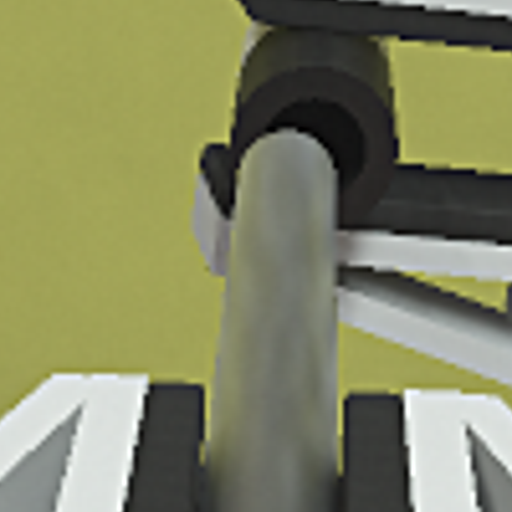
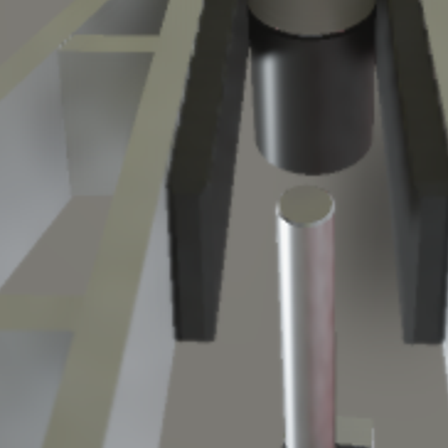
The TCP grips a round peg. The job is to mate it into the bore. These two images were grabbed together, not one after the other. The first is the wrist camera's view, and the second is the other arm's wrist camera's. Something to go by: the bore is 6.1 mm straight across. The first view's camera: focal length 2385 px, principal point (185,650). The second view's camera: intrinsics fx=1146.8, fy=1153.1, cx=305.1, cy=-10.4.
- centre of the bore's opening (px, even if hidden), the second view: (313,133)
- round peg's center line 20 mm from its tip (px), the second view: (308,349)
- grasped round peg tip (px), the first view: (286,177)
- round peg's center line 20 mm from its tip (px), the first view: (280,294)
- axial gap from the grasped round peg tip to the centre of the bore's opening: 9.6 mm
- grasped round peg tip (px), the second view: (305,203)
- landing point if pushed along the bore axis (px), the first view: (289,132)
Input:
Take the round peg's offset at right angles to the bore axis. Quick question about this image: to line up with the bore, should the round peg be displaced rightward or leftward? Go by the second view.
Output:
It should be displaced rightward.
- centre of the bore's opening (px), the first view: (313,150)
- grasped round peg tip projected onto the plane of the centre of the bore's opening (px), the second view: (303,121)
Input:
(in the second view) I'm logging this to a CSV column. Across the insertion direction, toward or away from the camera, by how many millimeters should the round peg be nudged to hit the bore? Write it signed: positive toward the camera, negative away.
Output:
1.6
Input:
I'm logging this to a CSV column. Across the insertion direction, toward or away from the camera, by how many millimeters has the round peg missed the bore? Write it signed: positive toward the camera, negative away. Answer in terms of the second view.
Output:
-1.6
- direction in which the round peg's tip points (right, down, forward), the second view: [-0.02, -0.82, -0.57]
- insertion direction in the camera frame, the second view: [-0.02, -0.82, -0.57]
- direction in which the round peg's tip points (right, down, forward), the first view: [0.05, -0.45, 0.89]
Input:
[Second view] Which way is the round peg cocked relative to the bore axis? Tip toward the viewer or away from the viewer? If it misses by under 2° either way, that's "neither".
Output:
neither
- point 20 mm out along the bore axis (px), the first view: (311,254)
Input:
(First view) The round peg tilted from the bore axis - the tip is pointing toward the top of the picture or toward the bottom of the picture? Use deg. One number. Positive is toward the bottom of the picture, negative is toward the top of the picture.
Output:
0
